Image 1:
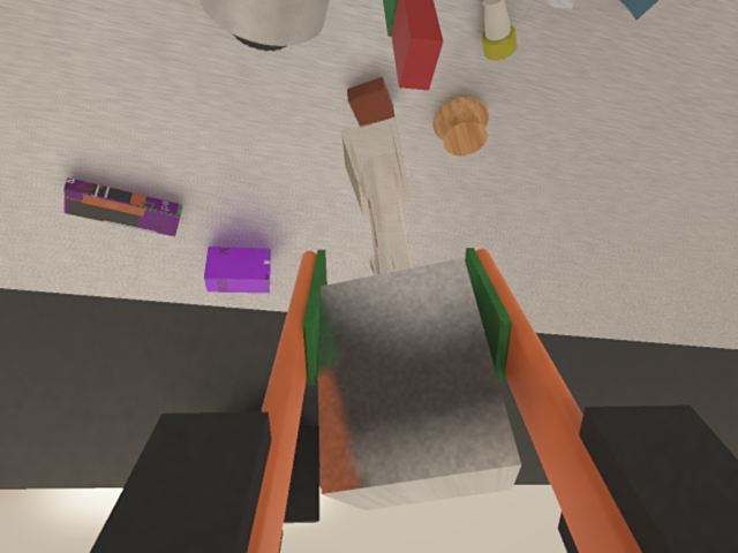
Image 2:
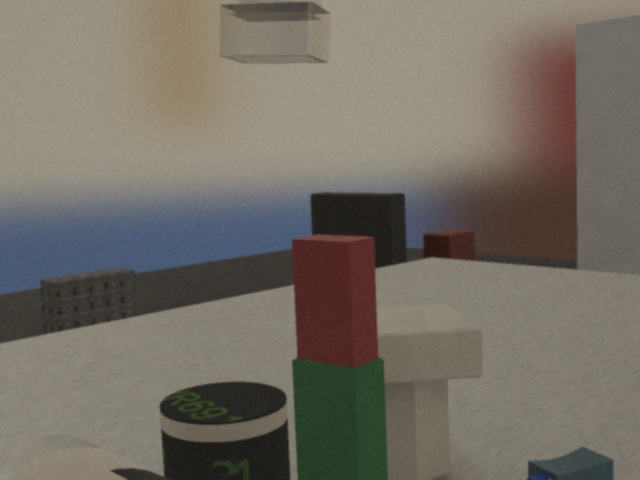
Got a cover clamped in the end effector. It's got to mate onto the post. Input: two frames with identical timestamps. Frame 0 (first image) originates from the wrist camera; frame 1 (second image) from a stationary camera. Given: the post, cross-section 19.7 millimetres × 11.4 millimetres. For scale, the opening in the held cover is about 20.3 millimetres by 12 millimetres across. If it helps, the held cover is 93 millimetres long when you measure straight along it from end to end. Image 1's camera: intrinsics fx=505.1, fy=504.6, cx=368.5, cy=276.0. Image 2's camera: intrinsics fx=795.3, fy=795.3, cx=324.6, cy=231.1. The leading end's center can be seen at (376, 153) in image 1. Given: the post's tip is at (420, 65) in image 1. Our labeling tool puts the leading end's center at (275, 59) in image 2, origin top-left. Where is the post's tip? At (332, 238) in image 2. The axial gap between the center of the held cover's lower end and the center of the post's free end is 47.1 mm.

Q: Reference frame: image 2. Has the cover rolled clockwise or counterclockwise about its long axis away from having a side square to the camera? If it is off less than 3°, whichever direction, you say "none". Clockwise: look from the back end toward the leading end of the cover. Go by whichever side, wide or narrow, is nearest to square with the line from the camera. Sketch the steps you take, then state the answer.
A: Across its leading end, its midline runs from (231, 59) to (320, 58)
Square to the camera, that would run from (226, 57) to (323, 61)
So it's rolled about 21° clockwise
=> Clockwise
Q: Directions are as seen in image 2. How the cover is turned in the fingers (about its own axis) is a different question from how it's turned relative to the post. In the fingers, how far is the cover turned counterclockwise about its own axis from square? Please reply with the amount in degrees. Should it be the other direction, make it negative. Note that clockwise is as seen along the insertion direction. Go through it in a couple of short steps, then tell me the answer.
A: Across its leading end, its midline runs from (231, 59) to (320, 58)
Square in the fingers, that would run from (235, 61) to (316, 57)
So it's rolled about 12° counterclockwise
=> 12
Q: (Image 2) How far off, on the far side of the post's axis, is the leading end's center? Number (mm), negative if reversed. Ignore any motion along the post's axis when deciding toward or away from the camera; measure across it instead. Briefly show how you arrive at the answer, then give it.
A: Image 2: leading end at (275, 59), post at (332, 238)
Image 1: leading end at (376, 153), post at (420, 65)
Let g be the gap along the axis, d the offset away from image 2's camera, and s the offset to the right in image 2
s ≈ -13.0 mm
In image 2 it looks 45.2 mm out along the axis: 0.99 g + 0.11 d = 45.2
In image 1 it looks -17.5 mm across the axis (right is positive): 0.96 d + 0.28 s = -17.5
Solving: g = 47.3 mm, d = -14.4 mm
=> -14.4
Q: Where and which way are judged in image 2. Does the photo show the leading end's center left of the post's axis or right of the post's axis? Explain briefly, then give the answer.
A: Leading end at (275, 59), post at (332, 238)
Gap along the axis ≈ 47.1 mm
Pushed straight on, it lands at (283, 246)
Its miss has a component of 48.9 px left
Scale that way ≈ 3.77 px/mm
Offset = 48.9 / 3.77 = 13.0 mm
=> Left
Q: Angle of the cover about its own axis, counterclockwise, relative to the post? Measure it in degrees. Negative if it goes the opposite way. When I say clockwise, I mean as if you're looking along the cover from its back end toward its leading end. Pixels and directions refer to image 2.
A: 21
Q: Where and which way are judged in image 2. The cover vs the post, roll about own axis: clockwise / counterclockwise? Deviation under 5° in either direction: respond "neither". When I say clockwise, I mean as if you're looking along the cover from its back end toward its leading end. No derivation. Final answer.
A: Counterclockwise
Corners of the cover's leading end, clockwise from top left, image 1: (340, 129), (395, 116), (407, 173), (358, 184)
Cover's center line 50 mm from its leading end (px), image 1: (399, 303)
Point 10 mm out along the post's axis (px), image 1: (423, 83)
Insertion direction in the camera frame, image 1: [-0.06, -0.83, 0.55]
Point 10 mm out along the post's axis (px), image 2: (331, 201)
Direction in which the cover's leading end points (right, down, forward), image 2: [-0.03, 1.00, 0.09]
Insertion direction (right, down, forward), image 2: [0.04, 0.99, 0.10]
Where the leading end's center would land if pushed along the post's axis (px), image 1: (366, 57)
